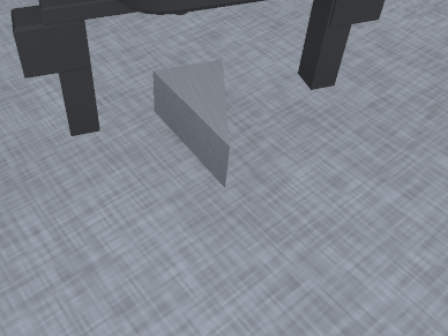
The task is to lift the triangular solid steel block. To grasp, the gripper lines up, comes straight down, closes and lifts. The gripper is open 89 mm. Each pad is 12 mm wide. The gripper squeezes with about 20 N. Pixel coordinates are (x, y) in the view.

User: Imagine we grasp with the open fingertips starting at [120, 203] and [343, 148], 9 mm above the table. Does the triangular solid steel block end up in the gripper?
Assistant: Yes
